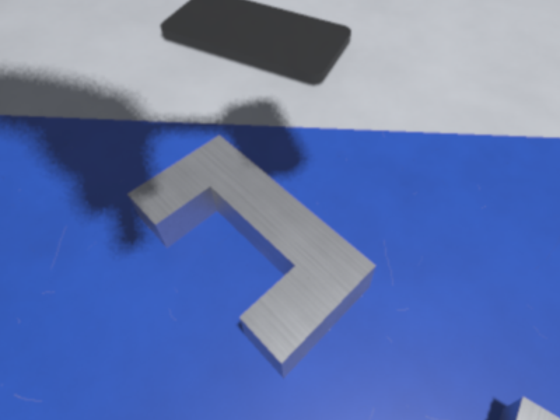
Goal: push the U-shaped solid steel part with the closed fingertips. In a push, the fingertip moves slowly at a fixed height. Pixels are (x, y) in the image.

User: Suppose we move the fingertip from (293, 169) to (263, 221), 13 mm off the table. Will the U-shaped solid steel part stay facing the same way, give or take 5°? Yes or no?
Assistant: Yes

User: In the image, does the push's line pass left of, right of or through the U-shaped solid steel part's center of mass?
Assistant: Through it

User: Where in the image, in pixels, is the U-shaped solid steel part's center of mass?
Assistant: (255, 232)

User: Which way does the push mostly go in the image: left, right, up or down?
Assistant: down
